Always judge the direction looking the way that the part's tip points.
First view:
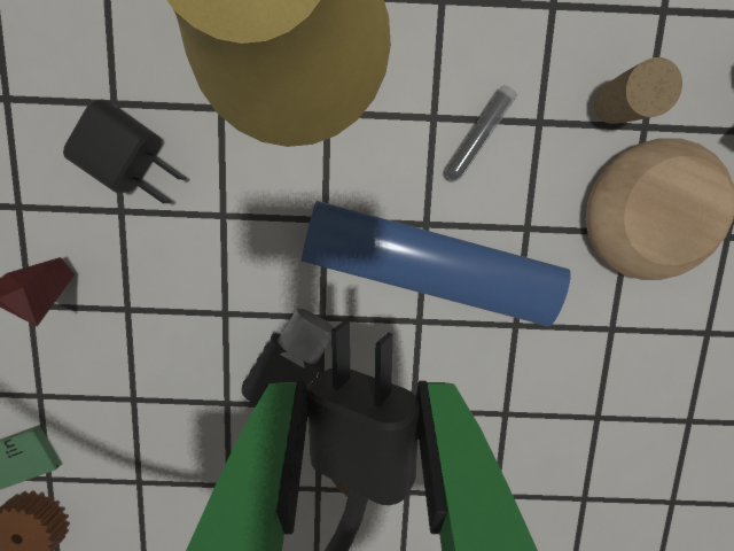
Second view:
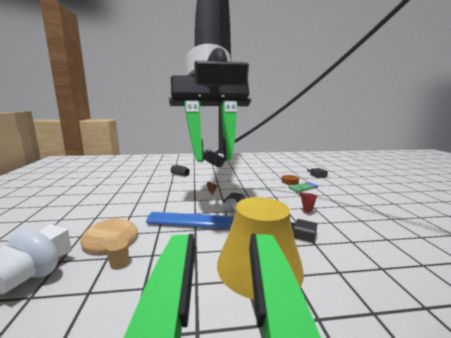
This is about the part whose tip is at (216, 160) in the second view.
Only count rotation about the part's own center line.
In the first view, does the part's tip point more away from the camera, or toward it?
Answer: toward

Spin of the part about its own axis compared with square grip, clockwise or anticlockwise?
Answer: anticlockwise

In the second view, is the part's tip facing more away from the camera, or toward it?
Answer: toward
